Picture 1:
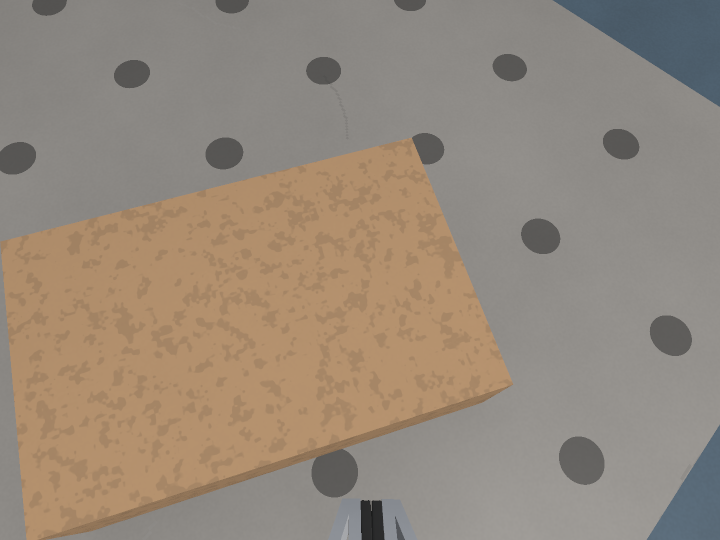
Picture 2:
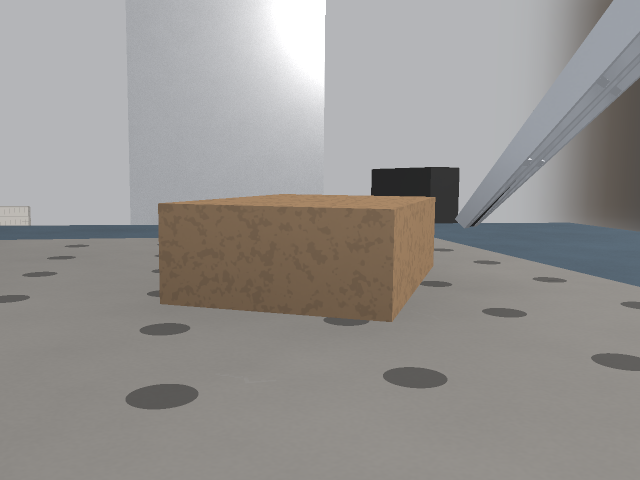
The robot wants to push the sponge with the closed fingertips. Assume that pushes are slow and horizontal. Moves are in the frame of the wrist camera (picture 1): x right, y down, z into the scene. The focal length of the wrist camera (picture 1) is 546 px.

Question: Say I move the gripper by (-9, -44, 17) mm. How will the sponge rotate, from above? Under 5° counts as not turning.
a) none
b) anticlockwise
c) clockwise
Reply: b
